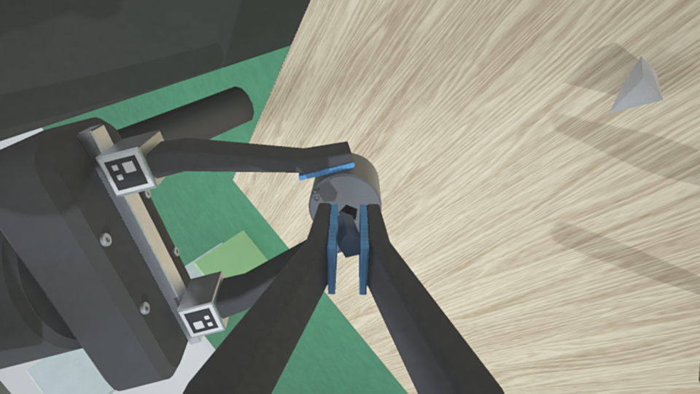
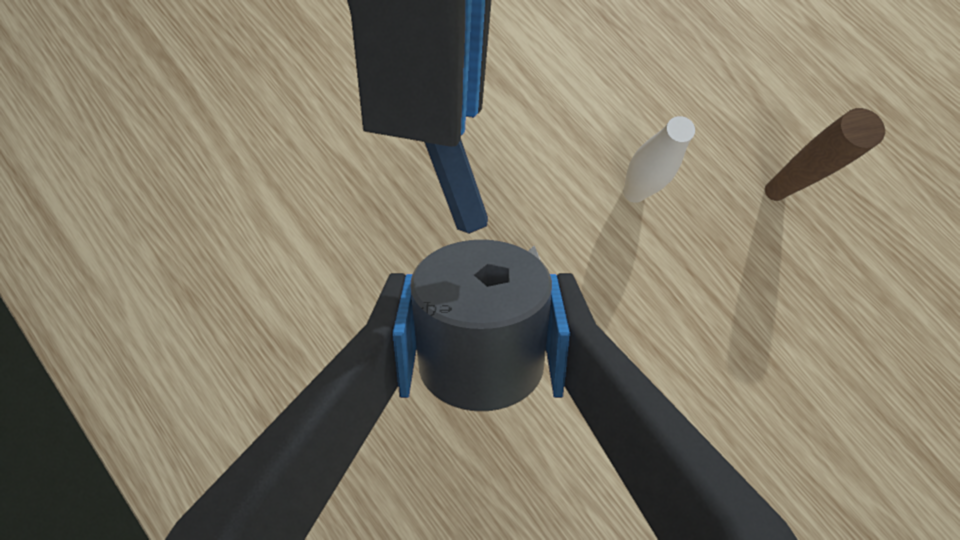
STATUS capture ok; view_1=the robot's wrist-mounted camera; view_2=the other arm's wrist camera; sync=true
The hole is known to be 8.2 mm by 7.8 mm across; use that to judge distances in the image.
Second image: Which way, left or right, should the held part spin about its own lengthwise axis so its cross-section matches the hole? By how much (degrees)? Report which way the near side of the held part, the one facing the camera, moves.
0 degrees
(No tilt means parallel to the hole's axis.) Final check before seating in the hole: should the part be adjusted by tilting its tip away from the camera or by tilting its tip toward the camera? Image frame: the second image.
It should be adjusted by tilting its tip 9° away from the camera.
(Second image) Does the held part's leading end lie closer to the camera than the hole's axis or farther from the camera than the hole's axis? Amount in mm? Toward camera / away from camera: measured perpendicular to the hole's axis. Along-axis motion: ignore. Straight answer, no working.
closer, 0.5 mm
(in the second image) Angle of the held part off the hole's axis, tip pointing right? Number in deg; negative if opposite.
+18
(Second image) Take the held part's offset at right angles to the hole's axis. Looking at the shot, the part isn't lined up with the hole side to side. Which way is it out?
Left
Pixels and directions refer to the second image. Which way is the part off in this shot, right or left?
It's off to the left.
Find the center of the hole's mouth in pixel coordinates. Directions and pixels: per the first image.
(348, 213)
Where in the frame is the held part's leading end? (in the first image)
(344, 220)
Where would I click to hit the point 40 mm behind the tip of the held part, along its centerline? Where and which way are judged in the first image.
(349, 243)
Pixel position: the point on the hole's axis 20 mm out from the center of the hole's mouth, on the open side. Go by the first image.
(347, 238)
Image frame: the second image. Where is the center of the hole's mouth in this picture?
(493, 274)
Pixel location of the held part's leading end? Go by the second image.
(474, 226)
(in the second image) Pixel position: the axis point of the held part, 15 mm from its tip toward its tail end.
(449, 158)
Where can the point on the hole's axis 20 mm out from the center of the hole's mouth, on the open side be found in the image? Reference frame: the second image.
(494, 194)
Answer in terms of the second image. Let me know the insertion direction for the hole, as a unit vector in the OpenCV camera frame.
[0.00, 0.80, 0.60]
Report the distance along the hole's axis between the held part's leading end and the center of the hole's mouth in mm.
12.8 mm
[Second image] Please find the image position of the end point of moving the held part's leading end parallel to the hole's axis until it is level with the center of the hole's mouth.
(474, 276)
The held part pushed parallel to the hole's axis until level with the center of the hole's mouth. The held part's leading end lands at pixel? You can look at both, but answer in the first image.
(345, 205)
